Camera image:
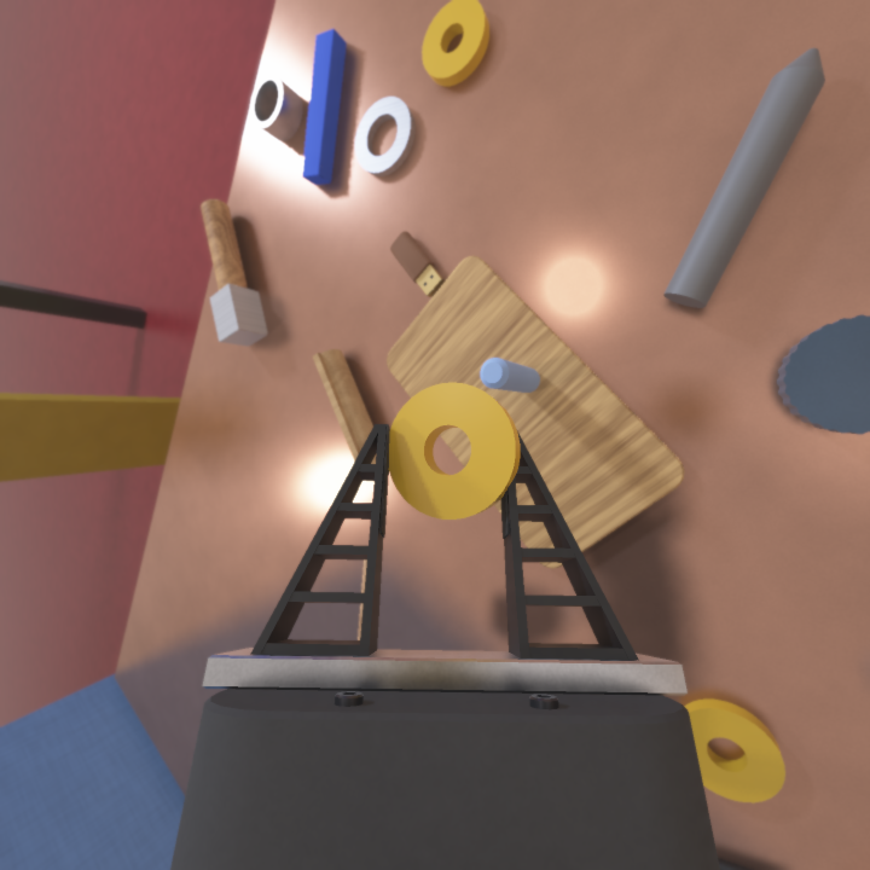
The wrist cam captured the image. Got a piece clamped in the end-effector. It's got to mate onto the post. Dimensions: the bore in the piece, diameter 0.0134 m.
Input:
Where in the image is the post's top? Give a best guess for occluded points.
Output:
[492, 372]

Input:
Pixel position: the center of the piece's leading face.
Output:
[455, 451]

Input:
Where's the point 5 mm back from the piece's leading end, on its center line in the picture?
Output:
[449, 450]

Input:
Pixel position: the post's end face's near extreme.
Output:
[502, 372]

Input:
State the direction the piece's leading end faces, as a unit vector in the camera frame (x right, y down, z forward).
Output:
[0.38, 0.09, 0.92]

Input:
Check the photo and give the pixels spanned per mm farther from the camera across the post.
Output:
2.4

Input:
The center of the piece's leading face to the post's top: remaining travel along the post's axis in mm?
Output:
48.3 mm

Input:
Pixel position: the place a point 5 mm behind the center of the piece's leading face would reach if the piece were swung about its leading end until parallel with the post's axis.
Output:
[446, 452]

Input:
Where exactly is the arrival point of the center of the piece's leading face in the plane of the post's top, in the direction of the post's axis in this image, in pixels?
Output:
[513, 440]

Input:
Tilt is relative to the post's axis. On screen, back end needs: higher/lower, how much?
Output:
Lower, 8.5°

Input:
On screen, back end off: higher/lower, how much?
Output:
Higher, 8.5°

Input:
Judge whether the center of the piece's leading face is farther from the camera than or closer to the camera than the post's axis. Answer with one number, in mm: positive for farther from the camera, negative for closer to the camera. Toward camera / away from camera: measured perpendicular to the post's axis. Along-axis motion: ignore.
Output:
-9.8

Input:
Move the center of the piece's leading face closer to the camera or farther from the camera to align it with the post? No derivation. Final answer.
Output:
farther

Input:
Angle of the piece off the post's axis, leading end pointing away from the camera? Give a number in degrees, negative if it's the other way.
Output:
7.7

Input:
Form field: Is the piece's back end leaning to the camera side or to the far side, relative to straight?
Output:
The back end leans 7.7° to the camera side.
